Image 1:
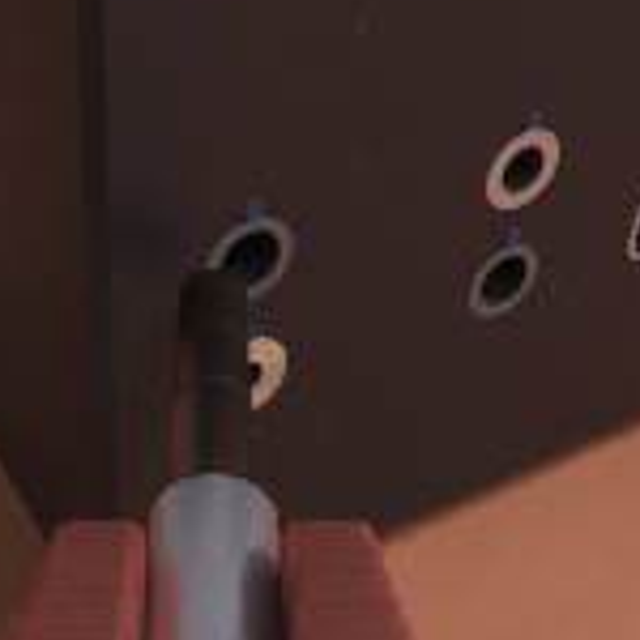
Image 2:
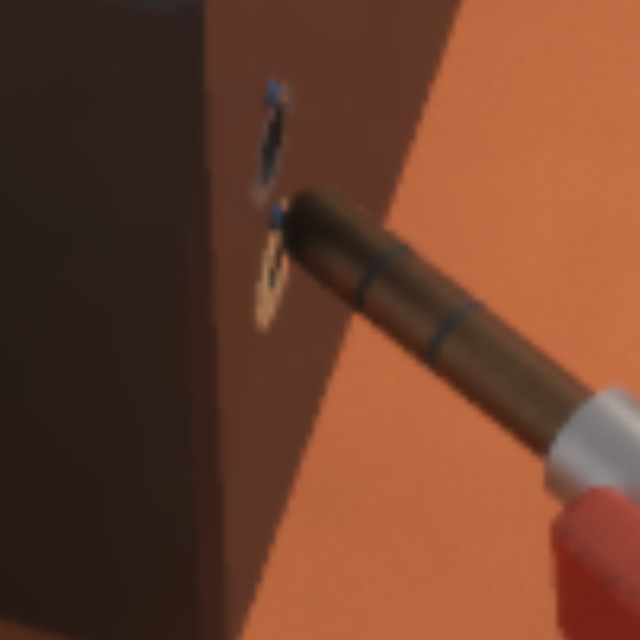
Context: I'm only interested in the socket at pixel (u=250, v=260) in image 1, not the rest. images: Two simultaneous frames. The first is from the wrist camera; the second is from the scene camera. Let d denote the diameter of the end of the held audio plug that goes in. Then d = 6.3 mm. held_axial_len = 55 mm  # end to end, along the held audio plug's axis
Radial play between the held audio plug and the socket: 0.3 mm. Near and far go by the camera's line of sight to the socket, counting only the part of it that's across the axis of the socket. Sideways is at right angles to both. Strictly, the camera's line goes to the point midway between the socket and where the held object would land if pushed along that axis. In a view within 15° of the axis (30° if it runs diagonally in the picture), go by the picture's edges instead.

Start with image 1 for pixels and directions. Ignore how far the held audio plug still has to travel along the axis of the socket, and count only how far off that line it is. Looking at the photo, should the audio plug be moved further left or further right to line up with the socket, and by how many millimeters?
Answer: Further right, 4.6 mm
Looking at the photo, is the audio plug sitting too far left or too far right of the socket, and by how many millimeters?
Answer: Too far left, 4.6 mm
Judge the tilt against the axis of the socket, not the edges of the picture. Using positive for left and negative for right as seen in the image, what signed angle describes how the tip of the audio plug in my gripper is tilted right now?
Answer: -22°
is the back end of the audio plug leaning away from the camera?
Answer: no
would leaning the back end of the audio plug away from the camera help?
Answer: yes
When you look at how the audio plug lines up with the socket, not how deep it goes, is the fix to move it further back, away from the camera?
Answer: Yes
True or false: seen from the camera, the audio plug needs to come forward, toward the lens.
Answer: False
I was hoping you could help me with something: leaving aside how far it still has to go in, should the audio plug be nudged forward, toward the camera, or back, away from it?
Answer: back
